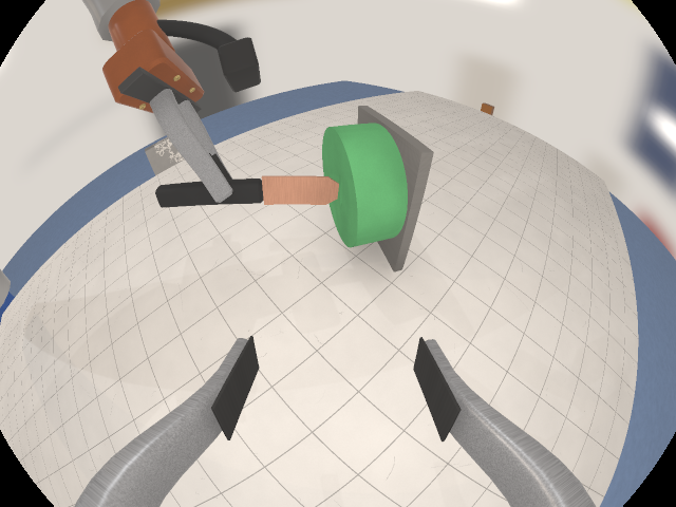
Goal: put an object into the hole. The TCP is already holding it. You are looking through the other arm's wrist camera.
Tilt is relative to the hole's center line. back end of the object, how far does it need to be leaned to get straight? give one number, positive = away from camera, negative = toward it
-4°
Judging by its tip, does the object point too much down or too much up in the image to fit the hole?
down
